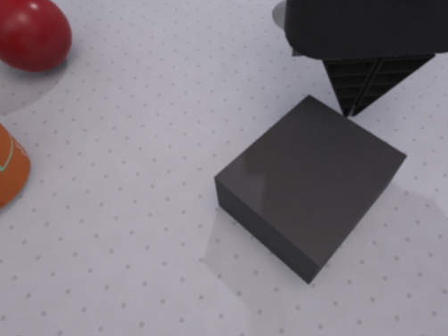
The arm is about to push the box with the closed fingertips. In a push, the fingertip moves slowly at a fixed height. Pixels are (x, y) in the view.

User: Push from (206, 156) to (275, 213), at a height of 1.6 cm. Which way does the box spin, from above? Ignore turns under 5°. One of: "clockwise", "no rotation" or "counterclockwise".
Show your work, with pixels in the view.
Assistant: In the view, it goes mostly right.
The center of mass is at (308, 181).
The push's line passes below the center of mass.
Pushing right, below the center of mass, turns it counterclockwise.
Answer: counterclockwise
